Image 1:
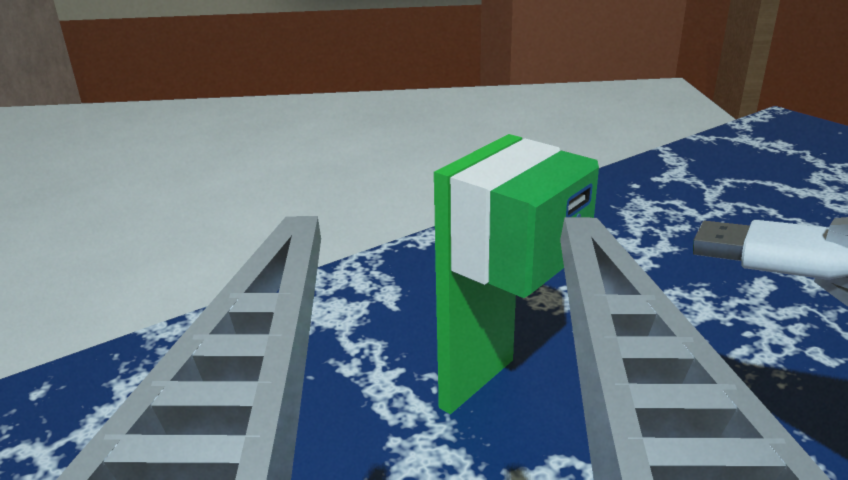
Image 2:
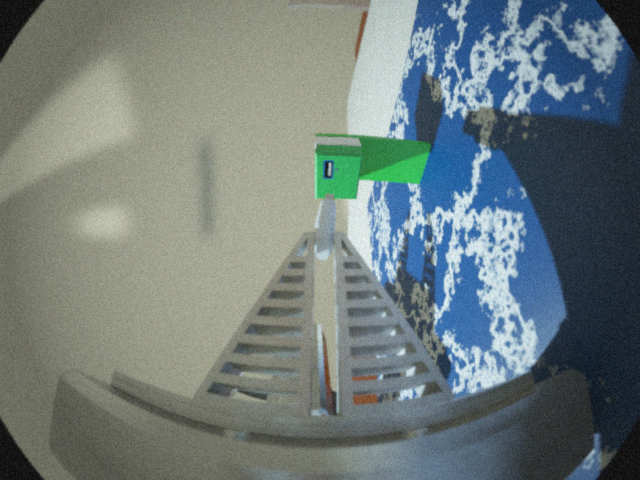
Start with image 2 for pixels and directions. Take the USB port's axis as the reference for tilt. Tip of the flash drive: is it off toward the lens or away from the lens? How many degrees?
Away from the lens, 11.0°
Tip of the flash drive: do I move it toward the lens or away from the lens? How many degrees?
Toward the lens, 11.0°
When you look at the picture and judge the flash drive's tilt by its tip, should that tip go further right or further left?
The tip should go further left.
